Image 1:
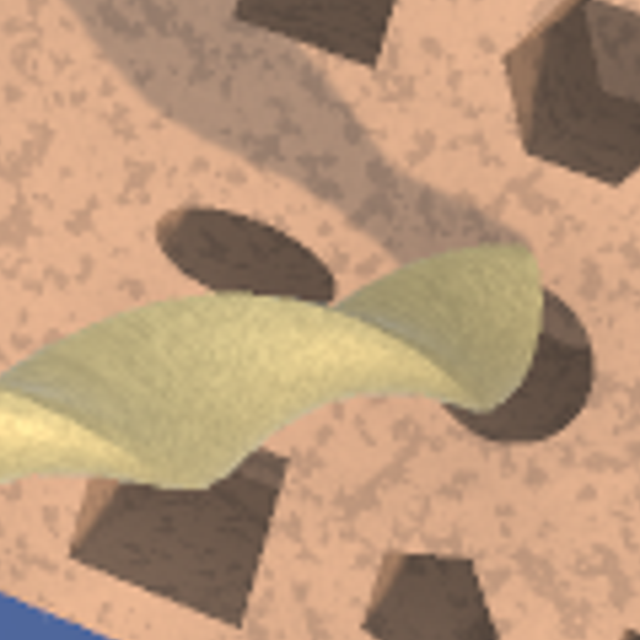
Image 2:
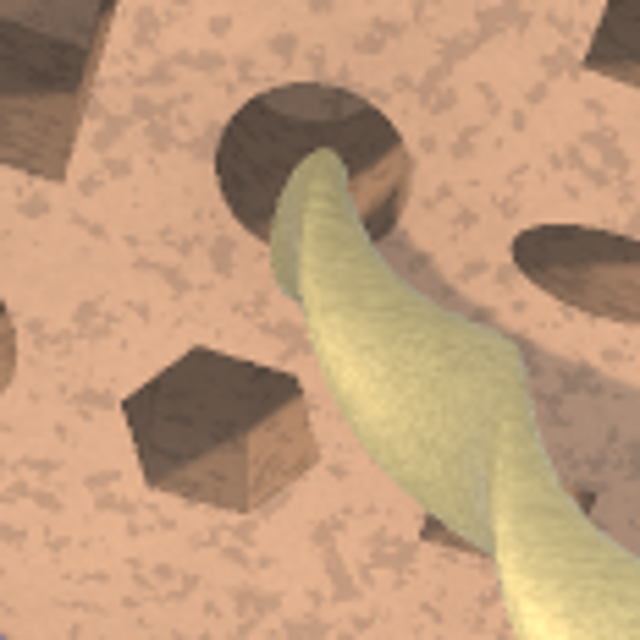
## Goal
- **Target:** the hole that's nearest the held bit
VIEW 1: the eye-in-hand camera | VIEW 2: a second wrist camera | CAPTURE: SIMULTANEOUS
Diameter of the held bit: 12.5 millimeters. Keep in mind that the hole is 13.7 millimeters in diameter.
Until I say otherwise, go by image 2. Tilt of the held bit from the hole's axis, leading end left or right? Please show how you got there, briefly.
Leading end at (309, 225)
30 mm back along its center line: (482, 451)
If it were straight, that would be at (314, 420)
The difference has a component of 169.6 px right
At about 15.95 px/mm, that's 169.6 / 15.95 = 10.6 mm
Its rear end leans asin(10.6 / 30) = 21° that way, so its leading end points left
=> Left
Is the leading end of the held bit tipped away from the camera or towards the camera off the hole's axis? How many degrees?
Towards, 7°
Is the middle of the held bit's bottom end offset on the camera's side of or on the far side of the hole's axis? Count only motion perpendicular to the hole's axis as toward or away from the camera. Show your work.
Image 2: leading end at (309, 225), hole at (315, 172)
Image 1: leading end at (509, 321), hole at (509, 361)
Let g be the gap along the axis, d the offset away from image 2's camera, and s the offset to the right in image 2
s ≈ -0.5 mm
In image 2 it looks 3.8 mm out along the axis: 0.39 g + 0.92 d = 3.8
In image 1 it looks -2.3 mm out along the axis: 0.39 g - 0.7 d + 0.61 s = -2.3
Solving: g = 1.3 mm, d = 3.6 mm
=> Far side
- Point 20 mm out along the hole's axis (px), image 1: (435, 443)
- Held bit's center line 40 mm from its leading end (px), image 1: (141, 404)
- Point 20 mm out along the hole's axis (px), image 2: (318, 292)
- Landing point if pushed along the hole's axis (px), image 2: (309, 218)
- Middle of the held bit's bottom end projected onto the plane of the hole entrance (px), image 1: (513, 317)
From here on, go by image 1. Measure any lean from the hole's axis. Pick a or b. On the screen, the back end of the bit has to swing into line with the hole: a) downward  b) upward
a
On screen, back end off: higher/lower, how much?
Higher, 6°
